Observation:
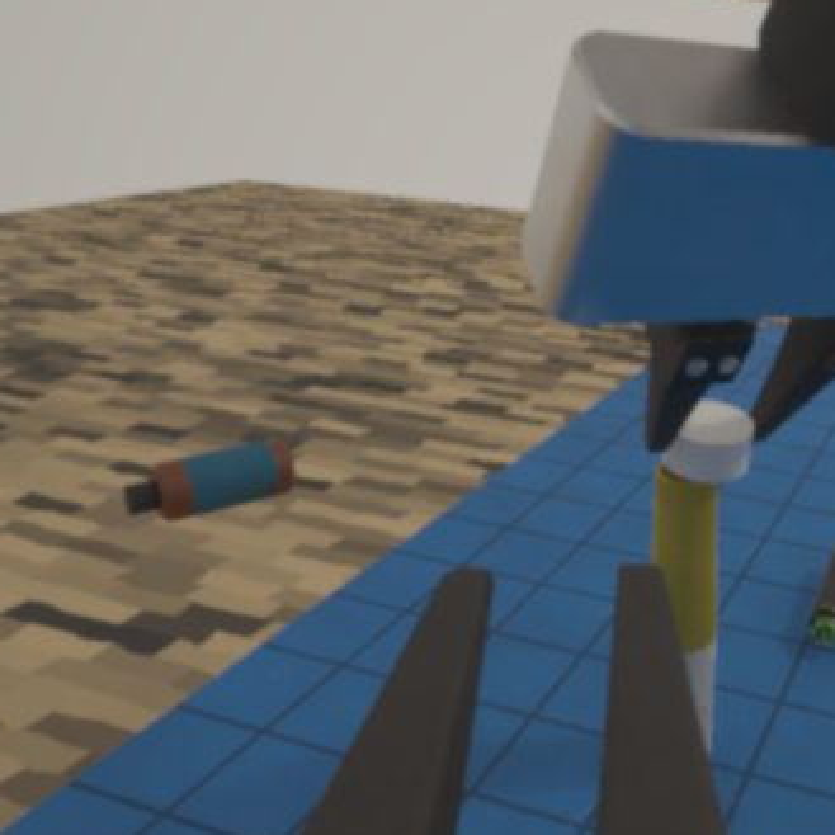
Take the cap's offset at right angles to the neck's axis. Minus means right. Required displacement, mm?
5 mm
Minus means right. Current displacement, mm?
-5 mm
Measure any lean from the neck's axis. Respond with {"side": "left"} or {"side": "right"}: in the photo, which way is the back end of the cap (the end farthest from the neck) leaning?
{"side": "right"}
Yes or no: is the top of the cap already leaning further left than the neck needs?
no
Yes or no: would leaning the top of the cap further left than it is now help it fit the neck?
yes
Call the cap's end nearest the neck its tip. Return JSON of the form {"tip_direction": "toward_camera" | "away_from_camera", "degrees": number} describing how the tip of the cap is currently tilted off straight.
{"tip_direction": "away_from_camera", "degrees": 8}
